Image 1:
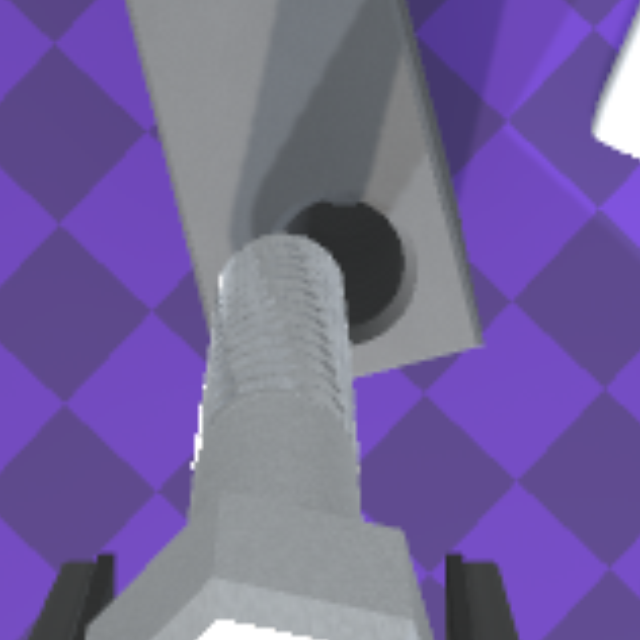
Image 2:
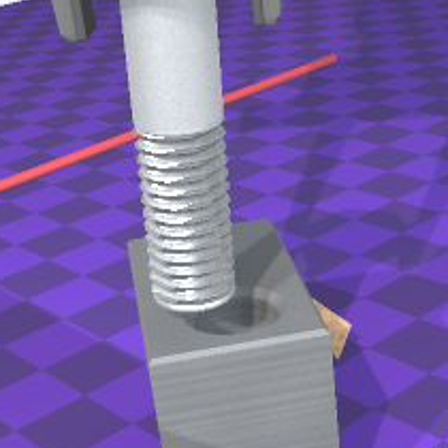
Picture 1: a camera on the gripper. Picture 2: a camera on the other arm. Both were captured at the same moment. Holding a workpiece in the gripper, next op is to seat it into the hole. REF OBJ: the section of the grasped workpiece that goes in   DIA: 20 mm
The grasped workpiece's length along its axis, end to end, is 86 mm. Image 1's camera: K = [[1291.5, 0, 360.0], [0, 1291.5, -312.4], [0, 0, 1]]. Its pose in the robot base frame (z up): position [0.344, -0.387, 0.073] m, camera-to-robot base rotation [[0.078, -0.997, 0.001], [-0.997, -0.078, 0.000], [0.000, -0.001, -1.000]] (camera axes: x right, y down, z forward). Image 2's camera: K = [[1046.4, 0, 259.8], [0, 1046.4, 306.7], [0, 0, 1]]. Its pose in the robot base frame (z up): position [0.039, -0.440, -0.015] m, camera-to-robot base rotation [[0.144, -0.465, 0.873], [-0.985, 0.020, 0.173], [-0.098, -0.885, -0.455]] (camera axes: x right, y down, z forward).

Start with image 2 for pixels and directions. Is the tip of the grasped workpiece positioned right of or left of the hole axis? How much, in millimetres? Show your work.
Tip at [194, 293], hole at [234, 309]
Gap along the axis ≈ 5.6 mm
Pushed straight in, it lands at [197, 314]
Its miss has a component of 37.8 px left
Scale that way ≈ 4.23 px/mm
Offset = 37.8 / 4.23 = 8.9 mm
=> left, 8.9 mm
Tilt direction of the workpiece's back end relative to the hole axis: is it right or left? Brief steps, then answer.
Tip at [194, 293]
50 mm back along its center line: [175, 85]
If it were straight, that would be at [164, 83]
The difference has a component of 10.6 px right
At about 4.73 px/mm, that's 10.6 / 4.73 = 2.2 mm
Its back end leans asin(2.2 / 50) = 3° that way, so its tip points left
=> right
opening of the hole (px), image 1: [339, 268]
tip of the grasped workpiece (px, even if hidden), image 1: [280, 294]
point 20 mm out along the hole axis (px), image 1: [337, 332]
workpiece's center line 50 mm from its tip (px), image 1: [275, 512]
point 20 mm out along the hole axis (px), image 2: [225, 232]
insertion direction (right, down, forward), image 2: [0.10, 0.89, 0.46]
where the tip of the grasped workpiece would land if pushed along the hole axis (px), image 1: [282, 277]
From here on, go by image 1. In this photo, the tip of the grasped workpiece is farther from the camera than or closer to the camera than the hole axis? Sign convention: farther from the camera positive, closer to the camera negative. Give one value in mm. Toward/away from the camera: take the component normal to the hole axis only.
2.2
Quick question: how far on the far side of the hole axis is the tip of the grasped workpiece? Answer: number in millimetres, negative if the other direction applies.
2.2
